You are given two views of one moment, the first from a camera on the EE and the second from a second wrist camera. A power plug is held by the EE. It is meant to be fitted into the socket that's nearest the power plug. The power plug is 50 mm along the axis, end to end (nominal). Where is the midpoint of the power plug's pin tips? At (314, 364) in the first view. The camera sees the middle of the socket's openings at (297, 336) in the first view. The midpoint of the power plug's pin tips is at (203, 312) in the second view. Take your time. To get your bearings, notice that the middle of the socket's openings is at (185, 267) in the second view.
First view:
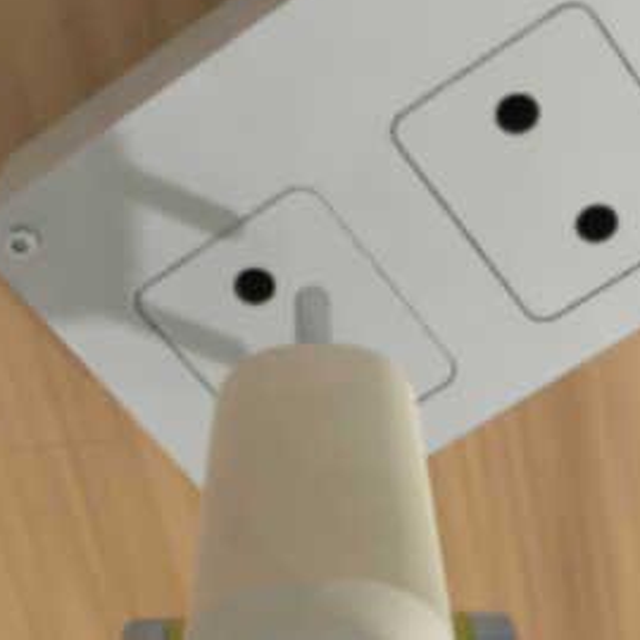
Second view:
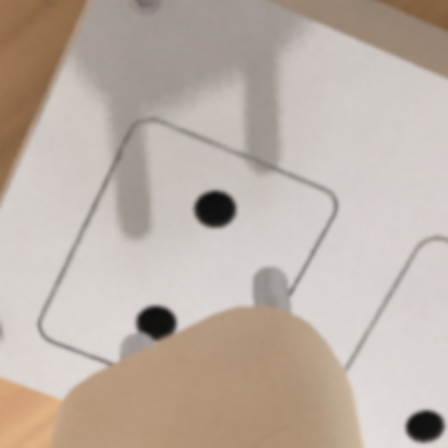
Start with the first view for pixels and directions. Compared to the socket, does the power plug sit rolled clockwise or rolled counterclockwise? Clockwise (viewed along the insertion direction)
clockwise
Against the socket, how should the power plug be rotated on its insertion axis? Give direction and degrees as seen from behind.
Anticlockwise 35°
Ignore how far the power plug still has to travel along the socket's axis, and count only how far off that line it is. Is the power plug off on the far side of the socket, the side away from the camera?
No
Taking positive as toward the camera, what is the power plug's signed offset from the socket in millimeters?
+1.6 mm
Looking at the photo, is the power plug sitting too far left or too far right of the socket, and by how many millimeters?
Too far right, 2.1 mm
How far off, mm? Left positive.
-2.1 mm
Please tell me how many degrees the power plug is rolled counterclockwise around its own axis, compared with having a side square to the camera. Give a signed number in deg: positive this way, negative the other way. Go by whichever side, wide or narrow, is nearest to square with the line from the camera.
0
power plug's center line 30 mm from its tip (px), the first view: (317, 561)
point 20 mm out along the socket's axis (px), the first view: (296, 442)
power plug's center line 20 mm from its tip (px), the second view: (202, 430)
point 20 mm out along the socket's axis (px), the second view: (181, 370)
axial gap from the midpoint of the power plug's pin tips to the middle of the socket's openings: 8.1 mm
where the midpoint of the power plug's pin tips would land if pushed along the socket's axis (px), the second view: (203, 274)
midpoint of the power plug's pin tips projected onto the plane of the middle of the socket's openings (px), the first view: (313, 326)
